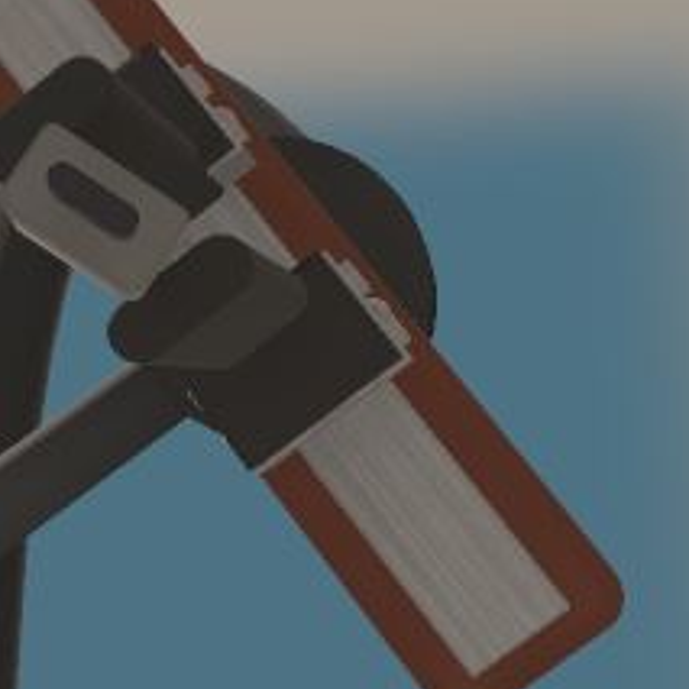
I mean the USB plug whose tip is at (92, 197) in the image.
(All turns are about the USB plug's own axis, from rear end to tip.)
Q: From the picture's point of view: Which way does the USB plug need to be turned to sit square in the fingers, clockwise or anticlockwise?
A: Clockwise
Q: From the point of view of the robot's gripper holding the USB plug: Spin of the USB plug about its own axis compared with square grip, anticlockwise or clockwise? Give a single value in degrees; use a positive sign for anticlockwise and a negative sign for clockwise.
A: -19
